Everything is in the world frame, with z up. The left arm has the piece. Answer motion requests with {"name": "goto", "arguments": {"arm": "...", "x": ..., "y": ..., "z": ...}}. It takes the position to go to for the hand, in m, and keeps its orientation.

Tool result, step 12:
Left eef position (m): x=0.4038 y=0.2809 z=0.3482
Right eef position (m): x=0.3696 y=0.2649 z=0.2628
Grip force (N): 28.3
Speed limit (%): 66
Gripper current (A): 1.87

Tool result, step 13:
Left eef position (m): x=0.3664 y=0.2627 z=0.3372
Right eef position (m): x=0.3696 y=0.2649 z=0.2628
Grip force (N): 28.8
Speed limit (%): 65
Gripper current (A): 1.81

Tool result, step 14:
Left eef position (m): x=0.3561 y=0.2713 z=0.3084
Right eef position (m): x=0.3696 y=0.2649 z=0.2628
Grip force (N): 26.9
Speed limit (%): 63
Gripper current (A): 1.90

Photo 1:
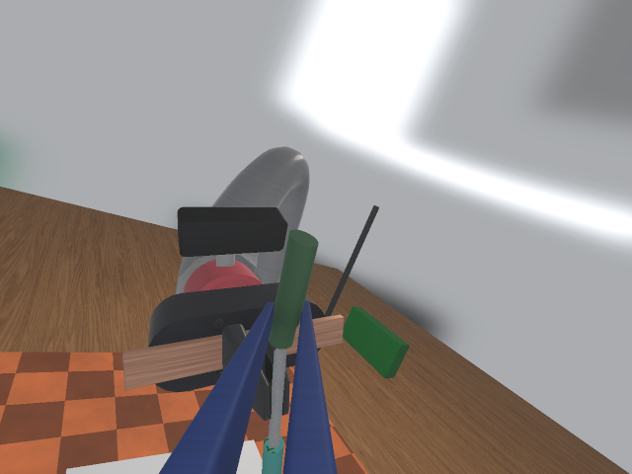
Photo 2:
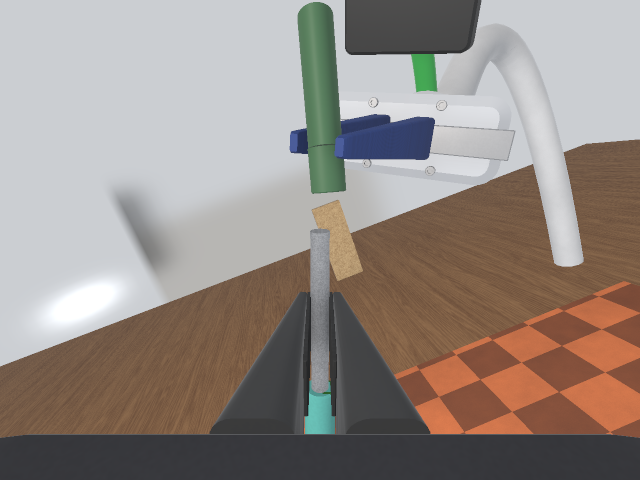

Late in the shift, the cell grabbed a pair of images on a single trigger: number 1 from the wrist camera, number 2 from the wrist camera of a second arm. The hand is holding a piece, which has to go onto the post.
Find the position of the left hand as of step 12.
x=0.4038 y=0.2809 z=0.3482

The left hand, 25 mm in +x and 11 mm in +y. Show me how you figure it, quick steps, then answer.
Now at x=0.3561 y=0.2713 z=0.3084
Move by x=0.0250 y=0.0110 z=0.0000
x: 0.3561 + 0.0250 = 0.3811
y: 0.2713 + 0.0110 = 0.2823
z: 0.3084 + 0.0000 = 0.3084
Final answer: {"name": "goto", "arguments": {"arm": "left", "x": 0.3811, "y": 0.2823, "z": 0.3084}}
